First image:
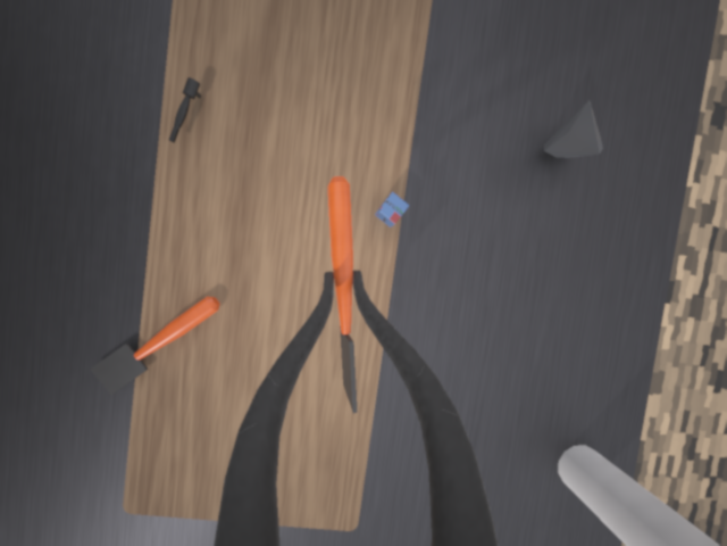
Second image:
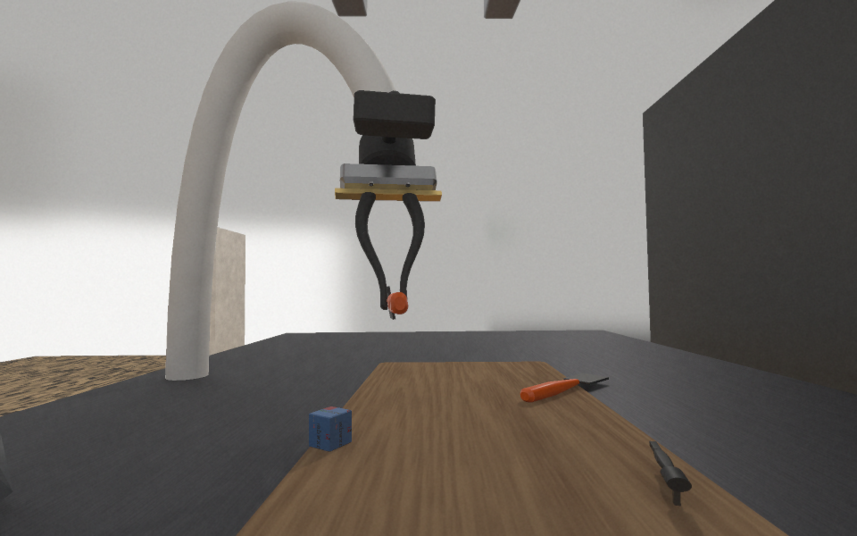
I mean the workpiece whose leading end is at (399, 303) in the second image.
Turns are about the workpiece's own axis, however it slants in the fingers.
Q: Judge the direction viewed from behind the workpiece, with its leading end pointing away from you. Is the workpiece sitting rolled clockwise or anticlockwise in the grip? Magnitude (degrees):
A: clockwise, 10 deg

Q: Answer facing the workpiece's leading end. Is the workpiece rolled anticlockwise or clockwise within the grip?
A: anticlockwise

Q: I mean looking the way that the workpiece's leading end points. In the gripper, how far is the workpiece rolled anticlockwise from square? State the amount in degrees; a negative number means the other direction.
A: -10
